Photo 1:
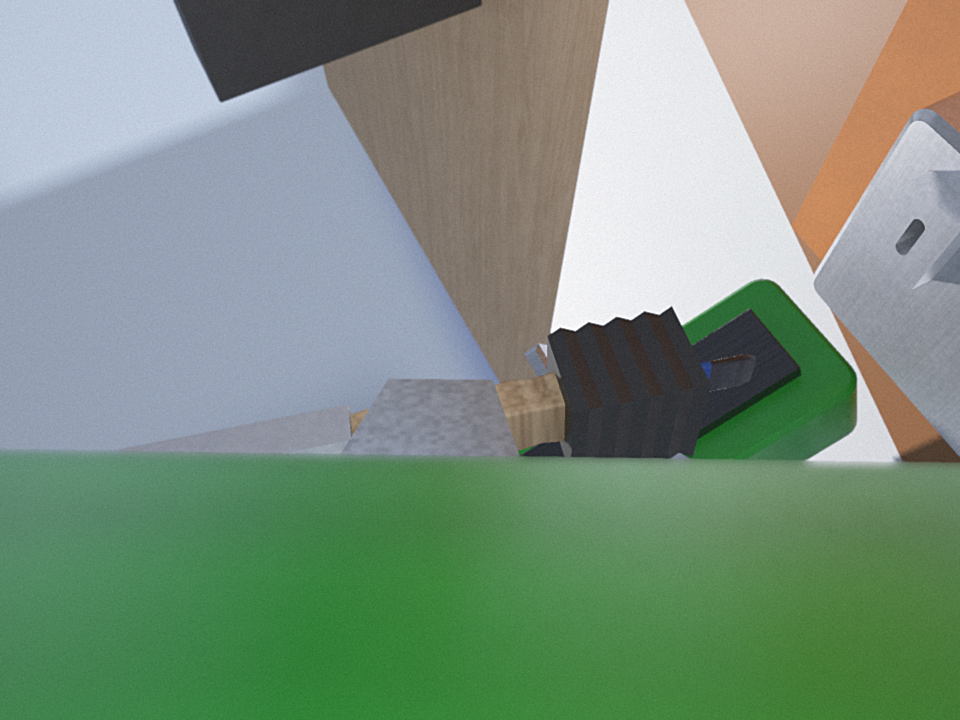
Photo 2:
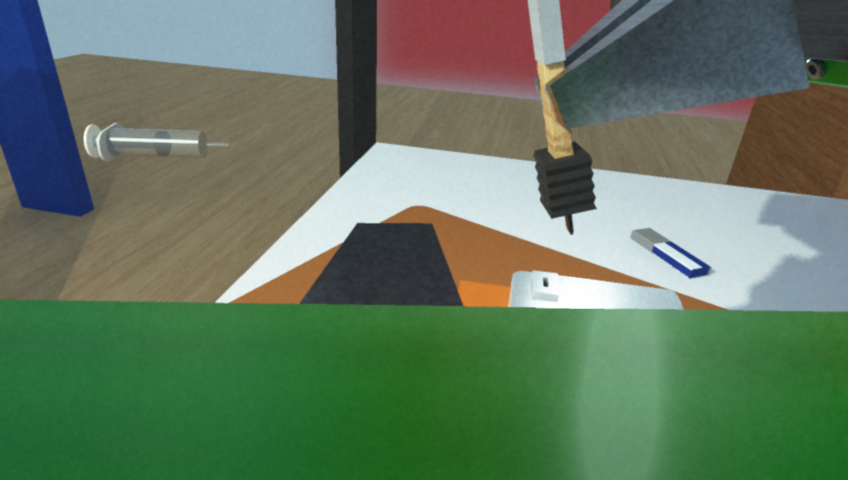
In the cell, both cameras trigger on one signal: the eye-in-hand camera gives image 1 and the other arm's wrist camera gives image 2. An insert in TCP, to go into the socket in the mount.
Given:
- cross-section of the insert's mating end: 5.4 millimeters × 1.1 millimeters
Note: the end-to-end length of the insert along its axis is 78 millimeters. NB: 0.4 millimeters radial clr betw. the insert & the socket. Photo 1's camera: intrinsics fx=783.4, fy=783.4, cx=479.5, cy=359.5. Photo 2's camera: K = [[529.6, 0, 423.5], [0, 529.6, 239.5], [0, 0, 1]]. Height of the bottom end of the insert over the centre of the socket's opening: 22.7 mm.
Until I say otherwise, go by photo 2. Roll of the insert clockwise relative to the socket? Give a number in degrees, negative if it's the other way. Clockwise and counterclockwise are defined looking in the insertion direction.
-12
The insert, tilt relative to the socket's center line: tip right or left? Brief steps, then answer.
Tip at (570, 231)
50 mm back along its center line: (549, 53)
If it were straight, that would be at (607, 49)
The difference has a component of 56.9 px left
At about 4.2 px/mm, that's 56.9 / 4.2 = 13.5 mm
Its rear end leans asin(13.5 / 50) = 16° that way, so its tip points right
Final answer: right
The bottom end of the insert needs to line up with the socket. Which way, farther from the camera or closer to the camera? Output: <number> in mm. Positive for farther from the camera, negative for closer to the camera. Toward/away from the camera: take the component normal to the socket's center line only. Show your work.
Photo 2: tip at (570, 231), socket at (545, 282)
Photo 1: tip at (751, 368), socket at (909, 237)
Let g be the gap along the axis, d the offset away from photo 2's camera, and s the offset to the right in photo 2
s ≈ 4.2 mm
In photo 2 it looks 15.5 mm out along the axis: 0.85 g + 0.52 d - 0.01 s = 15.5
In photo 1 it looks 21.5 mm out along the axis: 0.76 g - 0.64 d - 0.13 s = 21.5
Solving: g = 22.8 mm, d = -7.4 mm
Final answer: 7.4
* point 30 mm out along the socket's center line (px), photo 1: (701, 341)
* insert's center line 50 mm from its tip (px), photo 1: (343, 449)
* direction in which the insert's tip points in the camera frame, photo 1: [0.98, -0.19, 0.07]
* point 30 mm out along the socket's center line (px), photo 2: (562, 196)
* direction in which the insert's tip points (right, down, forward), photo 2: [0.22, 0.88, 0.42]
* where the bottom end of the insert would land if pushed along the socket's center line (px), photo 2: (556, 297)
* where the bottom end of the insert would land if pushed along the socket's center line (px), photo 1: (897, 292)
